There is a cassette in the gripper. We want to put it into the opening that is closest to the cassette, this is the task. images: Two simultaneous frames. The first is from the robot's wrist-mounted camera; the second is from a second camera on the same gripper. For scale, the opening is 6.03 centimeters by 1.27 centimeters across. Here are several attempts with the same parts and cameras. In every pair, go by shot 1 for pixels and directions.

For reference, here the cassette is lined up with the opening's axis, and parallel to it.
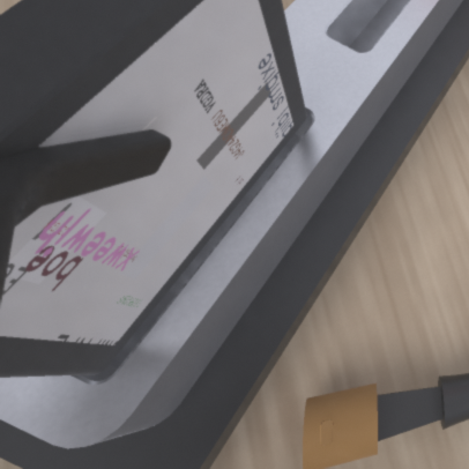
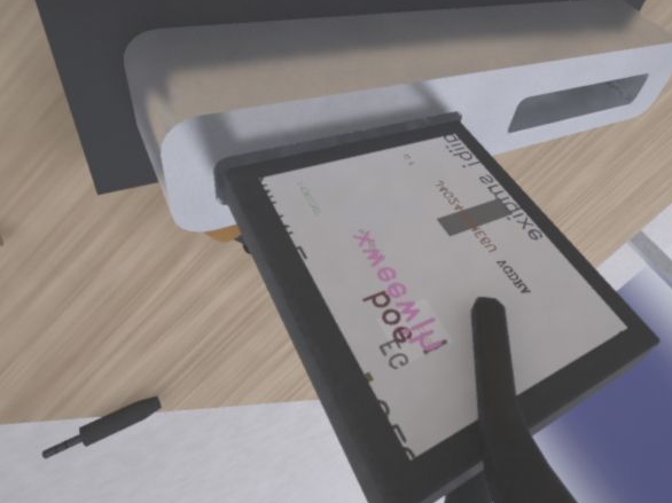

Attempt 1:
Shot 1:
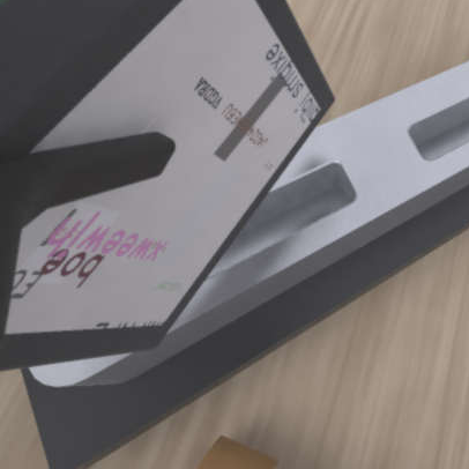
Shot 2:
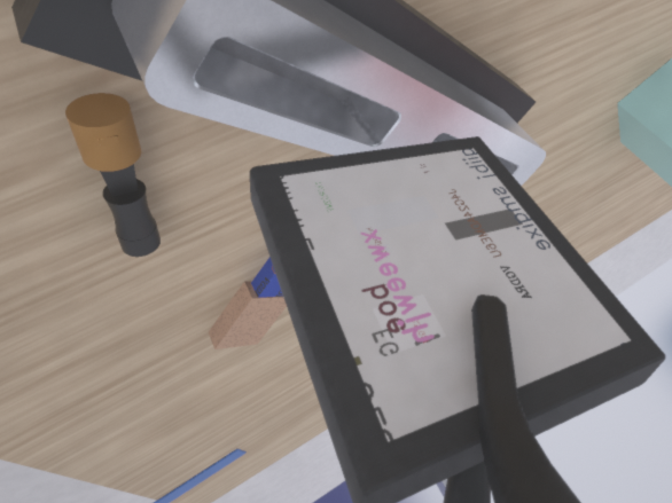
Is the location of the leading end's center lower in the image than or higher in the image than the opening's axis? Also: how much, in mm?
Higher, 3.5 mm
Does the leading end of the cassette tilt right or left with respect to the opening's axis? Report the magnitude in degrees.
Right, 7°
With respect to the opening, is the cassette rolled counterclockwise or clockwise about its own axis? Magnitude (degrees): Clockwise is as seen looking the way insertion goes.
Counterclockwise, 32°

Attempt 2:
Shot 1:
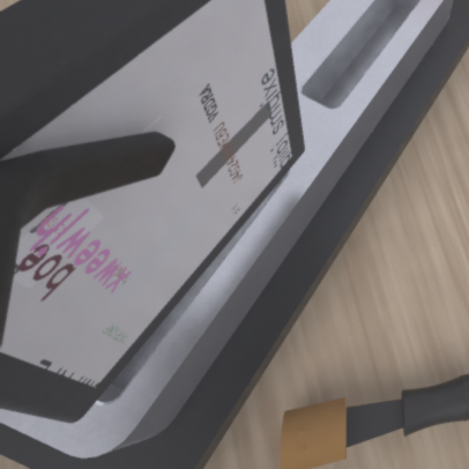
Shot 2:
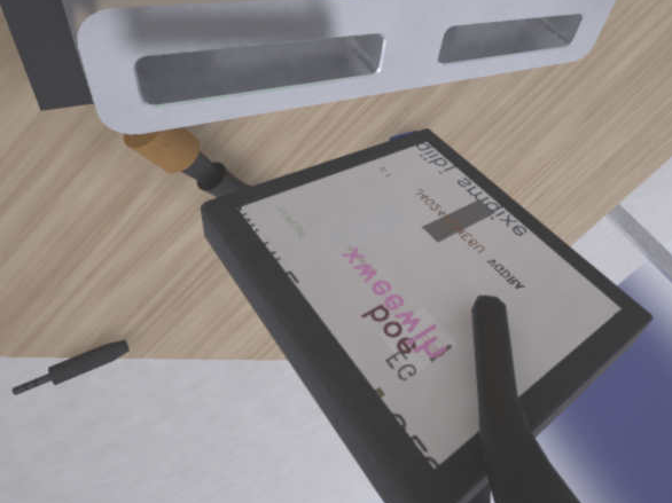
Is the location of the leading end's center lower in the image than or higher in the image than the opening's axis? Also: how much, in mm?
Lower, 2.6 mm
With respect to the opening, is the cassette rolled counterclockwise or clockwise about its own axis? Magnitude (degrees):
0°
